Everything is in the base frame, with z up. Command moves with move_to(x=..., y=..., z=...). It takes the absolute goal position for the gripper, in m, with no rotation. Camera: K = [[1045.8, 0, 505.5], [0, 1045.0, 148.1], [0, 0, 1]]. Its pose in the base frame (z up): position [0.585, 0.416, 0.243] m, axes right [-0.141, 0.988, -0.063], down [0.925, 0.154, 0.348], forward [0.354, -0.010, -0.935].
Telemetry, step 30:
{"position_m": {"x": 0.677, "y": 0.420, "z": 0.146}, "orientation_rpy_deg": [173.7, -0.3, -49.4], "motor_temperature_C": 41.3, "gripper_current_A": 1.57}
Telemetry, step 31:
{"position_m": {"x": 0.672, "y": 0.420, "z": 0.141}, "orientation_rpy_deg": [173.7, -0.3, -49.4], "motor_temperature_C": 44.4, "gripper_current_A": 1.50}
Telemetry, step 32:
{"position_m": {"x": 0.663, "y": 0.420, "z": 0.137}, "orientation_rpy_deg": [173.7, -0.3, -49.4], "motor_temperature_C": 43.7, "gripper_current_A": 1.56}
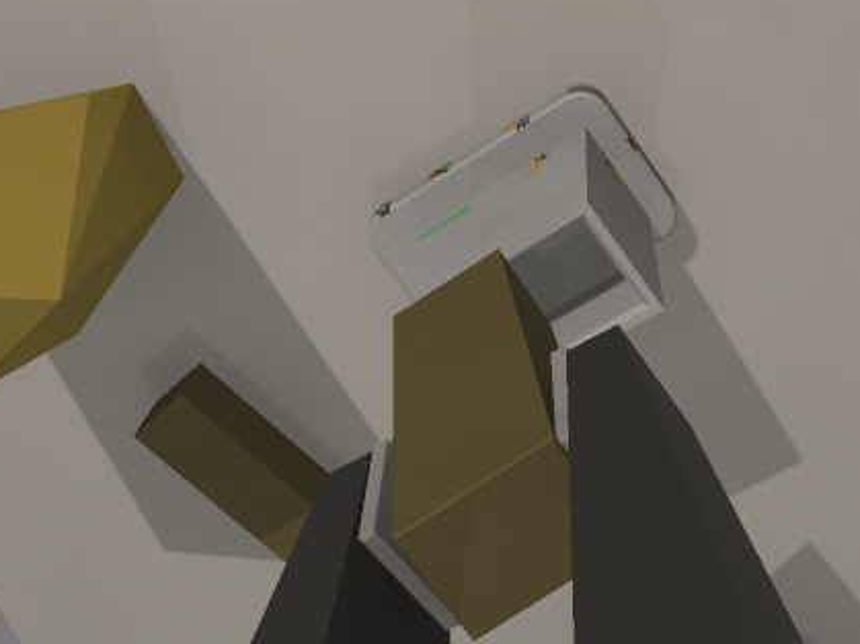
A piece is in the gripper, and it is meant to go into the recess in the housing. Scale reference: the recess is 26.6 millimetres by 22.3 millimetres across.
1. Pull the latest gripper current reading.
1.56 A
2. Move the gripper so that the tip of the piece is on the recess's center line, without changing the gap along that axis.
move_to(x=0.680, y=0.436, z=0.137)
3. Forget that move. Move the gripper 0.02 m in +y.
move_to(x=0.663, y=0.440, z=0.137)
